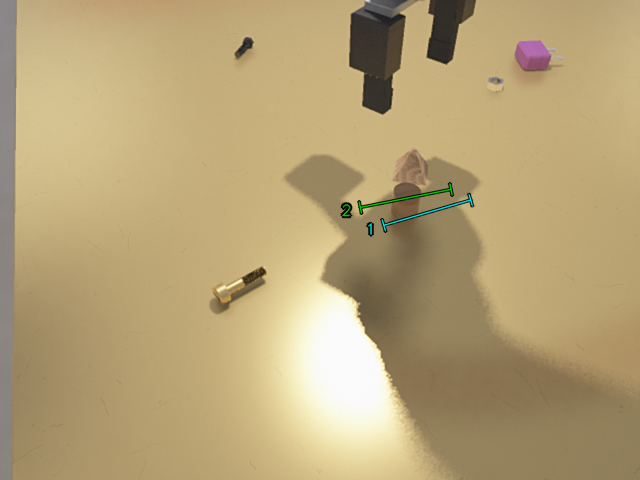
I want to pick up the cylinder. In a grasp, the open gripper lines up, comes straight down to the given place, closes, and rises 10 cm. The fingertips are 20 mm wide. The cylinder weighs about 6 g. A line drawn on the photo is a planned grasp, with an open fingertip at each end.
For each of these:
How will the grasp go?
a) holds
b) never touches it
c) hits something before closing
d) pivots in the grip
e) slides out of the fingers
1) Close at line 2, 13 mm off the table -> a
